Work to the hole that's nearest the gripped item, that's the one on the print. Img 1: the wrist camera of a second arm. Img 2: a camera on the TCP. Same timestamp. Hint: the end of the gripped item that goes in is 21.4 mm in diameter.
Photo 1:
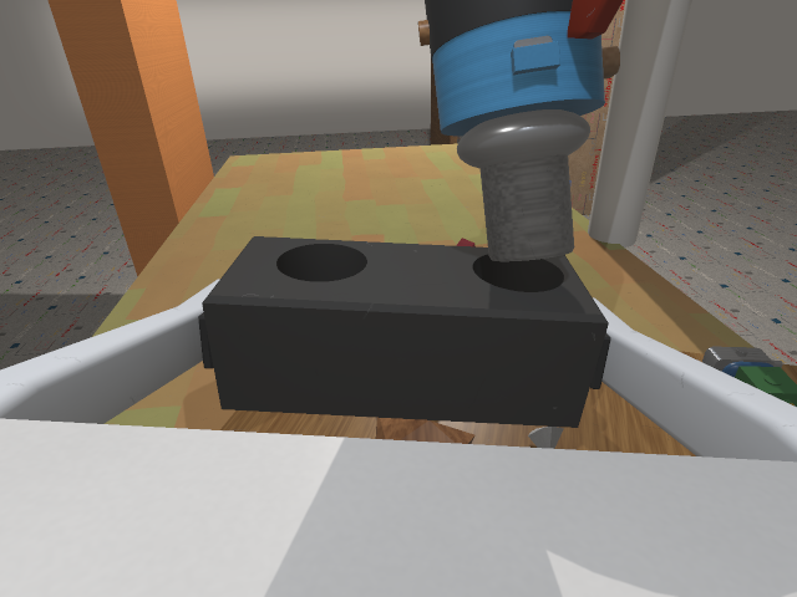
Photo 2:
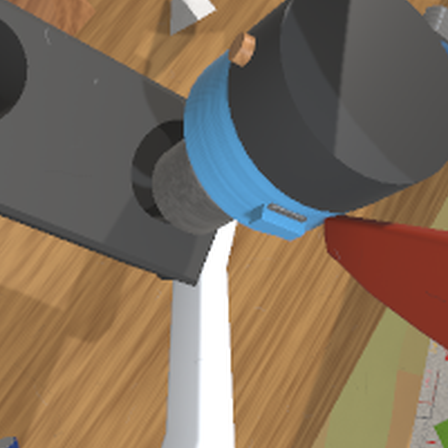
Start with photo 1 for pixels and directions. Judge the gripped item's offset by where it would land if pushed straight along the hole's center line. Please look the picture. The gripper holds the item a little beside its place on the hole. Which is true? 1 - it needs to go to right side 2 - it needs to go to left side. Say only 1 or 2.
2
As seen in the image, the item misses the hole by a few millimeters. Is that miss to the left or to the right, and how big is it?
To the right, 2.6 mm
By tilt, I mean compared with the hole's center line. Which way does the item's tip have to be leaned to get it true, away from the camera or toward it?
Away
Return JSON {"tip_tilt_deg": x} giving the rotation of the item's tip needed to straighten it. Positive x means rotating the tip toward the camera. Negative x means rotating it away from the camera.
{"tip_tilt_deg": -16}
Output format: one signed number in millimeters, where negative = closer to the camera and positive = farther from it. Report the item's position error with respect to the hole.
-2.7
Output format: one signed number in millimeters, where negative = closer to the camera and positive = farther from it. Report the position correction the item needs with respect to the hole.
2.7
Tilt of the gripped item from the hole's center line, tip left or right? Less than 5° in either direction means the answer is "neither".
Right
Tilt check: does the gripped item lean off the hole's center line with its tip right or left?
Right
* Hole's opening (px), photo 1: (517, 270)
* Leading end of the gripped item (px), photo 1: (531, 255)
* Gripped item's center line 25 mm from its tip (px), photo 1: (522, 156)
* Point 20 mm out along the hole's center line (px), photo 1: (530, 199)
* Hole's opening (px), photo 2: (178, 171)
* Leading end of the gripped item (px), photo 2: (193, 189)
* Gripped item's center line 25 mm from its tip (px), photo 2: (249, 154)
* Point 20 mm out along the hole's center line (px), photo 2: (225, 177)
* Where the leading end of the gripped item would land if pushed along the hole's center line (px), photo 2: (179, 187)
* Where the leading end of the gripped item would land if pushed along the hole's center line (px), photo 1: (527, 276)
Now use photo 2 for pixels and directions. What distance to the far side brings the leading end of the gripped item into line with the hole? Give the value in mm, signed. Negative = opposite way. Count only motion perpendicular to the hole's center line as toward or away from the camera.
-1.0
